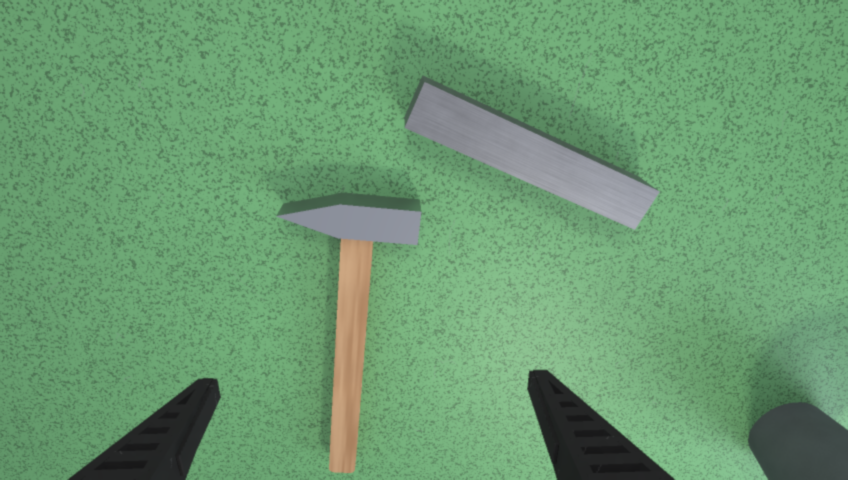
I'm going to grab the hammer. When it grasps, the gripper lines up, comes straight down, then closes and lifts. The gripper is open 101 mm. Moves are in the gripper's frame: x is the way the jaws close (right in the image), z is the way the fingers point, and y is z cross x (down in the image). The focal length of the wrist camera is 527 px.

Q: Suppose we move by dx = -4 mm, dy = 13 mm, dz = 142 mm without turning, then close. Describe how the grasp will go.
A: It slips out as the fingers close.

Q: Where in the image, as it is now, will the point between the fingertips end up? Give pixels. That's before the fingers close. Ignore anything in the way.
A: (380, 241)

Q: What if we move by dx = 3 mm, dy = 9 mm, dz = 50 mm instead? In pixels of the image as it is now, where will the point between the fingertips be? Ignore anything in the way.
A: (387, 323)

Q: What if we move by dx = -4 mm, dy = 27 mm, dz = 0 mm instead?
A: (366, 446)
